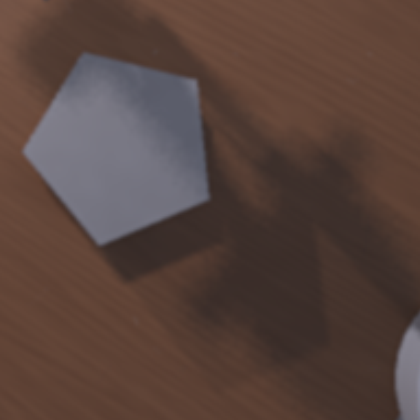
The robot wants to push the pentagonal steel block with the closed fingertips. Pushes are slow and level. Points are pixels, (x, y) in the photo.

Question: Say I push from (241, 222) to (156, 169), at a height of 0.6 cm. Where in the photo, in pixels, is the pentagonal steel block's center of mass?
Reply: (117, 142)

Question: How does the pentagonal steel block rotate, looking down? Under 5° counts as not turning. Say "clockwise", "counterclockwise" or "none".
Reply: none
